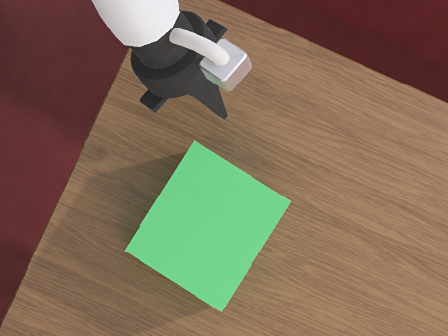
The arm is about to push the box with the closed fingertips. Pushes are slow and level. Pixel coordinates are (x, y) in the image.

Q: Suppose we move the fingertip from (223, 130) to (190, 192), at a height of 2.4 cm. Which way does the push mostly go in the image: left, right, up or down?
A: down

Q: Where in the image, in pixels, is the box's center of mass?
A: (205, 227)

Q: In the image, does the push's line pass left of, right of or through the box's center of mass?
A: Left of it

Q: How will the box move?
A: It slides, and turns counterclockwise by about 20° (seen from above).
